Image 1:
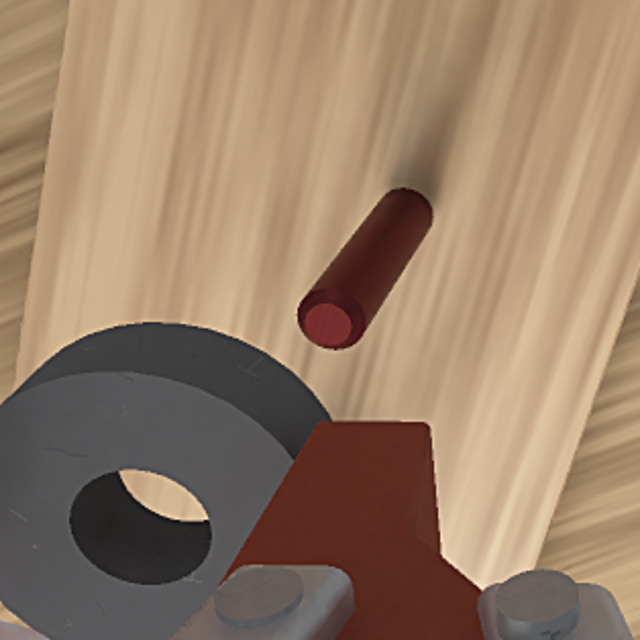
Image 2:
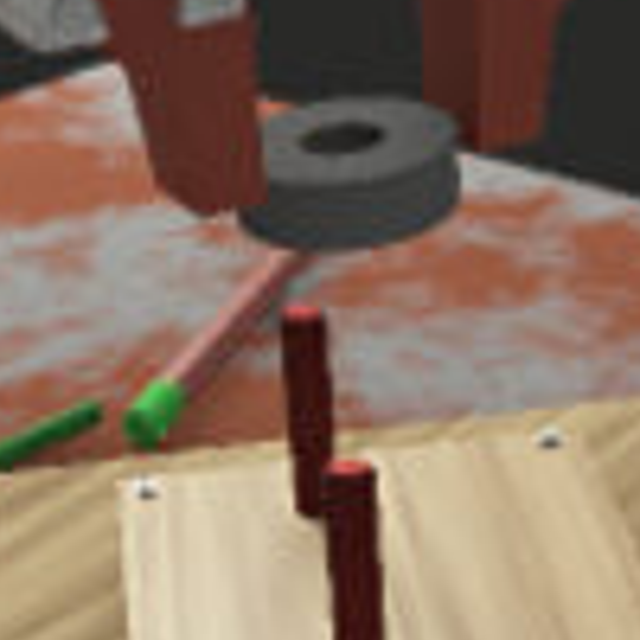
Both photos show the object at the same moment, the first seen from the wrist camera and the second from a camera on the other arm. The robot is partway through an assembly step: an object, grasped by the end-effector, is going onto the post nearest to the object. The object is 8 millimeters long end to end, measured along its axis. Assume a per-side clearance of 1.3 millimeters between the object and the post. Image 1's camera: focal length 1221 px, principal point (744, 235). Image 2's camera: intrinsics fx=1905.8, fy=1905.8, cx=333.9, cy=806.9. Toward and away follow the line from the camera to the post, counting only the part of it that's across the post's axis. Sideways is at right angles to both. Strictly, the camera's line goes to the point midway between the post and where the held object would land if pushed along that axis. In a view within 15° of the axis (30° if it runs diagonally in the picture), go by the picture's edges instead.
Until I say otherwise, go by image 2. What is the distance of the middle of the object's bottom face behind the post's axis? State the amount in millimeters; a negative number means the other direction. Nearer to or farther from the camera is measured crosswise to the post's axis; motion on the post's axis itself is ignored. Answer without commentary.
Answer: -4
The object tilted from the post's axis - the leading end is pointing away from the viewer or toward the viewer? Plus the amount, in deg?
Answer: 1 deg away
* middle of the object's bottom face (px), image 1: (183, 468)
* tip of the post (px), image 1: (328, 324)
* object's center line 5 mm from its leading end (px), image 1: (158, 504)
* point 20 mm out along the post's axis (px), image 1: (262, 418)
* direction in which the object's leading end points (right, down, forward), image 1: [-0.04, -0.37, 0.93]
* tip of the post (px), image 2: (348, 465)
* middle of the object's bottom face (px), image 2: (348, 208)
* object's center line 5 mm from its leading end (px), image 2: (344, 166)
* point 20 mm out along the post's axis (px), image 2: (338, 321)
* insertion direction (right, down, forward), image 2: [0.06, 0.79, 0.61]
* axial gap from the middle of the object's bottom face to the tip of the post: 36 mm
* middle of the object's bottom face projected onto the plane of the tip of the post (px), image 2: (364, 480)
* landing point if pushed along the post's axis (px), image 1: (322, 285)
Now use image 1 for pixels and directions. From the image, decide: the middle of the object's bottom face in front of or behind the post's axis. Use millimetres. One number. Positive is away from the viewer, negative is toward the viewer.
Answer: -4
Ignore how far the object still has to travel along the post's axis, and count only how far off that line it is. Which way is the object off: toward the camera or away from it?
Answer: Toward the camera, 4 mm.
